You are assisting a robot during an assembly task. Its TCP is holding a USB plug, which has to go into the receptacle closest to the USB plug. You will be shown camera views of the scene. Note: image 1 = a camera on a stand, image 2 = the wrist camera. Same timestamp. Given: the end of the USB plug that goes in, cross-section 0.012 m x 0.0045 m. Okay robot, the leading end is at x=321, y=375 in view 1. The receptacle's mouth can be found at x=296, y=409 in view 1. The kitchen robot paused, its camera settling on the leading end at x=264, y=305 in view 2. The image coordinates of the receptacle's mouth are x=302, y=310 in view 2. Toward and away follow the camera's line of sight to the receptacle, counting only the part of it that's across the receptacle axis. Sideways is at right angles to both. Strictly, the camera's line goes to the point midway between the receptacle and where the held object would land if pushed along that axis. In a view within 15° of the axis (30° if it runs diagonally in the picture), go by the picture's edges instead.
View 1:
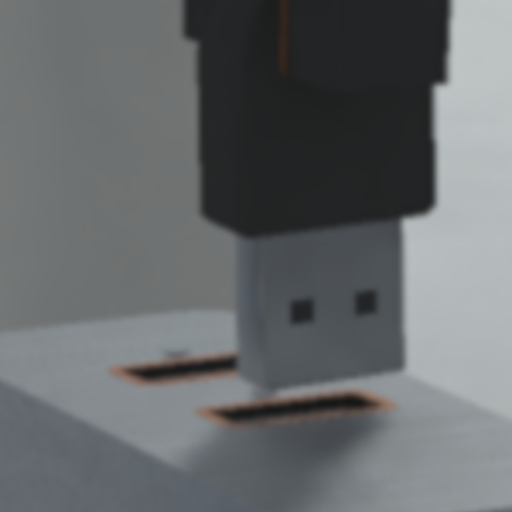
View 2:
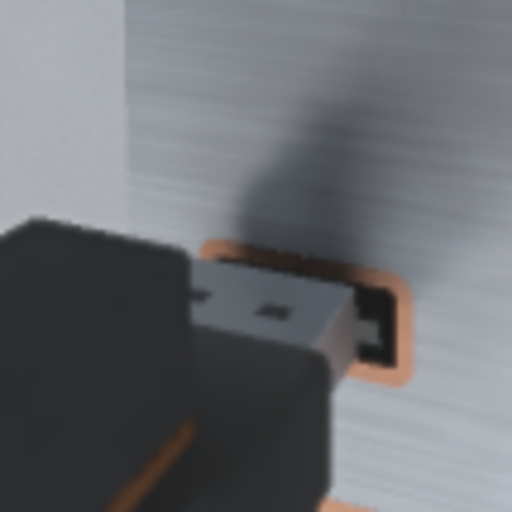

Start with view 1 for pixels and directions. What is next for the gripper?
Shift the USB plug 1.9 mm left. Then slide it straight in.
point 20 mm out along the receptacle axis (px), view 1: x=293, y=144
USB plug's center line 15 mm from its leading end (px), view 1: x=317, y=178
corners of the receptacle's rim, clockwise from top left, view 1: x=206, y=411, x=355, y=392, x=386, y=406, x=236, y=425
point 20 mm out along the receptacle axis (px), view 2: x=179, y=462
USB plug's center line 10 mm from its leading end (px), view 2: x=207, y=372
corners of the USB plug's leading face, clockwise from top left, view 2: x=177, y=251, x=356, y=286, x=357, y=361, x=178, y=322
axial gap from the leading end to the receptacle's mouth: 2.6 mm
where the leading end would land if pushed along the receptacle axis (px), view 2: x=278, y=289
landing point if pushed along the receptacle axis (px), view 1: x=321, y=409
